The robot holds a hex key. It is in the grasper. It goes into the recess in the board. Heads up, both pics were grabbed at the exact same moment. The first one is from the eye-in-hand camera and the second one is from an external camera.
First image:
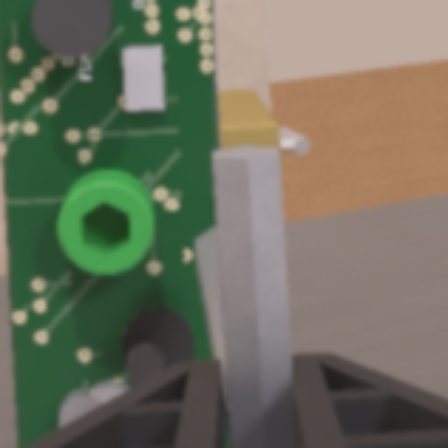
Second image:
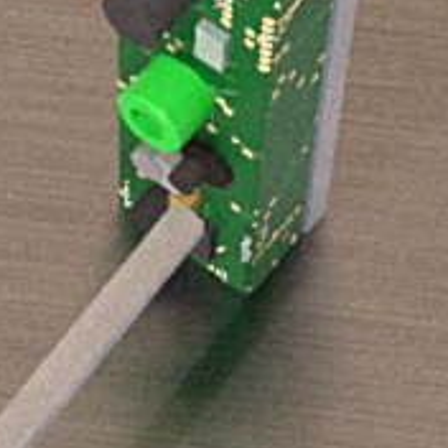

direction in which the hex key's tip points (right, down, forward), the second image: [0.60, -0.66, 0.45]
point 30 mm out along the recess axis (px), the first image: (93,299)
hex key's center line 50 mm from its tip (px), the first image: (256,409)
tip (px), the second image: (190,216)
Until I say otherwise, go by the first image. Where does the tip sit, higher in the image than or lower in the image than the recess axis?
lower
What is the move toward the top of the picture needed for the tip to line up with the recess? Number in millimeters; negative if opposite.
+1.1
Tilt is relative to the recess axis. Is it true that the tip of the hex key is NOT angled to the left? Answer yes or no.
no
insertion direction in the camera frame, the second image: [0.62, -0.64, 0.45]
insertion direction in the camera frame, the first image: [-0.04, -0.05, 1.00]
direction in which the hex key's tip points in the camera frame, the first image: [-0.07, -0.06, 1.00]
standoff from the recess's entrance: 5.8 mm
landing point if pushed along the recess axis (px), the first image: (216,238)
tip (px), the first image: (217,250)
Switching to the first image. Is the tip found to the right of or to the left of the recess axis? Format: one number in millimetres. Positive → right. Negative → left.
+11.1
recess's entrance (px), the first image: (105,229)
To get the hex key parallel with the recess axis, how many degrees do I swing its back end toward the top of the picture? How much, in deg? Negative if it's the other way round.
+1
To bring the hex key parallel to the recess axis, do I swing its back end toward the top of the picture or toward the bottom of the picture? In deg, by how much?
up, 1°
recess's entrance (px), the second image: (147,124)
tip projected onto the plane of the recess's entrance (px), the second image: (220,182)
